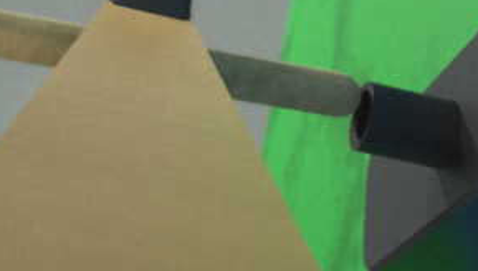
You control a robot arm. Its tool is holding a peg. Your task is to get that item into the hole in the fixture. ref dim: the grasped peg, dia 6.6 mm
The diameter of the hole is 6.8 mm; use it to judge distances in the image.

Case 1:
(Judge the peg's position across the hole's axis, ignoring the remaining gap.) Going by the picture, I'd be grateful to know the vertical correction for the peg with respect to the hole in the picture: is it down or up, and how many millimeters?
Down, 2.3 mm
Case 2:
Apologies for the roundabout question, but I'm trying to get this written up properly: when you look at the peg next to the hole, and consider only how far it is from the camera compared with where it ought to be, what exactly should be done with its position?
Move it closer to the camera
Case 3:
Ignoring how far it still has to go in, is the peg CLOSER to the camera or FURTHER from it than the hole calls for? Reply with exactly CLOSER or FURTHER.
FURTHER
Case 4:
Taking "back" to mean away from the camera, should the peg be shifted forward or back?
forward
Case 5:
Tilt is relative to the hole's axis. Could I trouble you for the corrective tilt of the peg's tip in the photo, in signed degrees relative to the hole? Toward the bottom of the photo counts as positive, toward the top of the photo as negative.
+3°
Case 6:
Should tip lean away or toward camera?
toward
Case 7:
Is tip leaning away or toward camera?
away
